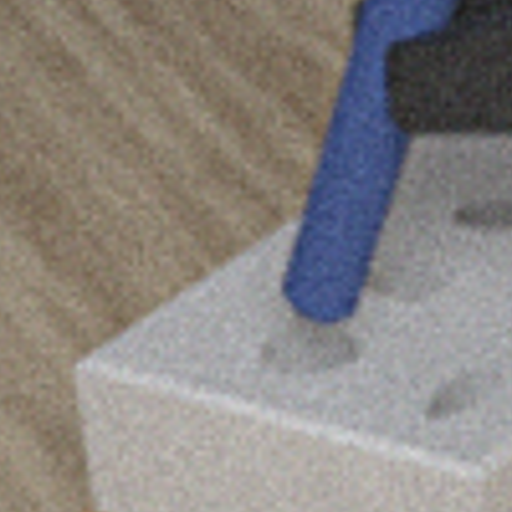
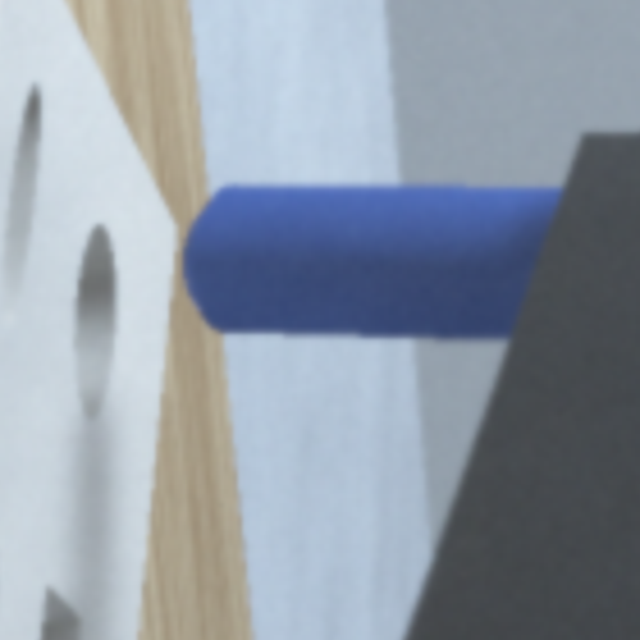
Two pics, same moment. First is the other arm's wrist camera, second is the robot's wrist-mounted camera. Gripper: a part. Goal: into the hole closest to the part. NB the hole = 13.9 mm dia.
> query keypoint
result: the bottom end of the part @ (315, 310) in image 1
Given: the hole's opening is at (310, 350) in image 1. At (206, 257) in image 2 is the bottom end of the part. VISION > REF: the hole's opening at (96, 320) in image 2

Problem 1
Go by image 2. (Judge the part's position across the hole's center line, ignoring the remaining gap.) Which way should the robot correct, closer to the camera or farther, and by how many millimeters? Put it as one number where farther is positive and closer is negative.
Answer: +2.5 mm

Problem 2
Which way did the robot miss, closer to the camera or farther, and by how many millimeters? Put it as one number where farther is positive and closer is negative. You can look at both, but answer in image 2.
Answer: -2.5 mm

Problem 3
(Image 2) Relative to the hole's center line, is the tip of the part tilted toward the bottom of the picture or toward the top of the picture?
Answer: up

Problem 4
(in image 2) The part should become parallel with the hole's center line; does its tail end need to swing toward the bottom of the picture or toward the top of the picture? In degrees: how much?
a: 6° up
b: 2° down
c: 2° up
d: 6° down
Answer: c

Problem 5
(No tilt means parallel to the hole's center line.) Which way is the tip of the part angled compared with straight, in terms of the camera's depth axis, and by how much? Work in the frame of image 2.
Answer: Away from the camera, 20°

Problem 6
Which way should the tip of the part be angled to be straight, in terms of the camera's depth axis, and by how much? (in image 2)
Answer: Toward the camera, 20°

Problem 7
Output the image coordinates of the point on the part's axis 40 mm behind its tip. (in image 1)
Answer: (401, 30)

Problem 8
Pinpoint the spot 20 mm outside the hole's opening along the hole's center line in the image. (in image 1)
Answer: (299, 213)

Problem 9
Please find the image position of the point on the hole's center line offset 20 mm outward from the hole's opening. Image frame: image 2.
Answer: (368, 314)

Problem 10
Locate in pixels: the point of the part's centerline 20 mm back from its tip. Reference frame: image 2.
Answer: (456, 262)

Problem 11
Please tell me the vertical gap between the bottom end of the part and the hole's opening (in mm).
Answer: 8.4 mm

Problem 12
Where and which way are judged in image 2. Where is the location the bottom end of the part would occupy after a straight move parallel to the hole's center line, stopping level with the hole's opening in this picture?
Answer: (91, 260)

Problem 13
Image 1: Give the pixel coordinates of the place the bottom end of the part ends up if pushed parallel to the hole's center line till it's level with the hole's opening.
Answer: (319, 366)
